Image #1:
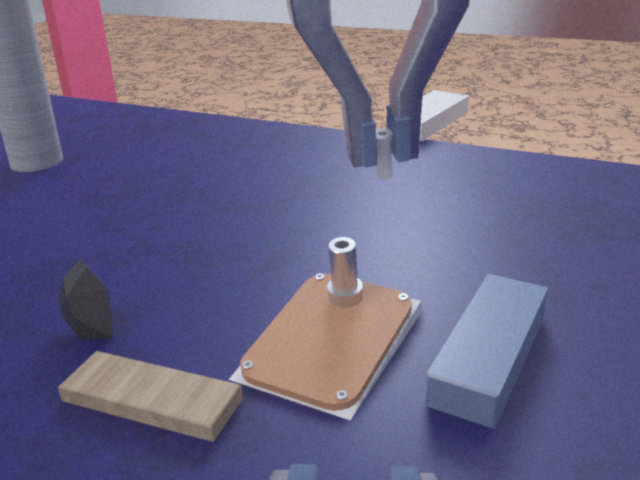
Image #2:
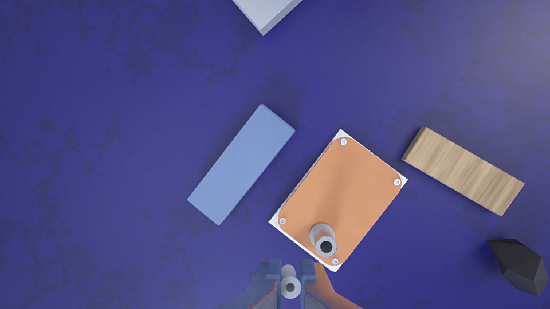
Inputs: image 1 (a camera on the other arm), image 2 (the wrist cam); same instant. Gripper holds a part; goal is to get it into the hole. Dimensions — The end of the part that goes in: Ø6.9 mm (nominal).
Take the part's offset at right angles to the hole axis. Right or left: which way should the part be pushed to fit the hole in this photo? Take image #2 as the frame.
It should be pushed to the right.
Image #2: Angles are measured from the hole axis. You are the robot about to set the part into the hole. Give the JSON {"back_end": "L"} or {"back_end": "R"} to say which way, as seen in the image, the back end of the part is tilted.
{"back_end": "R"}
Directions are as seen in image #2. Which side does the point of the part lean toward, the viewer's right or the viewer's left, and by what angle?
The viewer's left, 3.6°
